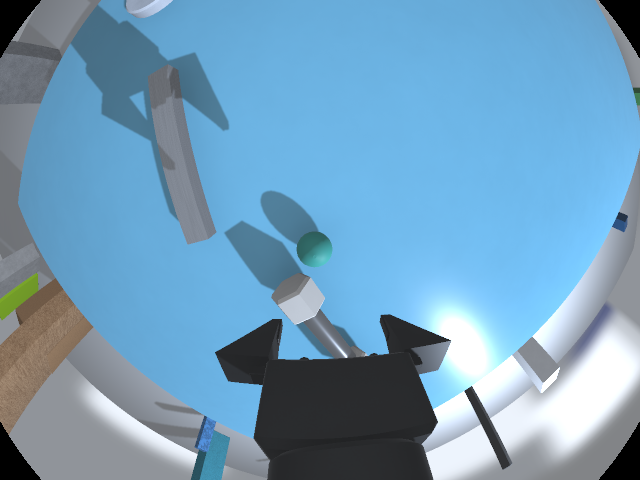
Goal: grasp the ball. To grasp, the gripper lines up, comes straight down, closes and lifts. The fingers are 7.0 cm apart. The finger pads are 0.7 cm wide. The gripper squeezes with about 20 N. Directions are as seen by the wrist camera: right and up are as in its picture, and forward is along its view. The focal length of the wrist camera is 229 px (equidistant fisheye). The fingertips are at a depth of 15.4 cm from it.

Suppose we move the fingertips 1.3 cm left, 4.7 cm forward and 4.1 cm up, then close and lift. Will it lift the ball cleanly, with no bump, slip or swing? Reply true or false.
false

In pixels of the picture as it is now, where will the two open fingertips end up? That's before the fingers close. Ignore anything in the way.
(275, 259) and (353, 257)

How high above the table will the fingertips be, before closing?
3.7 cm
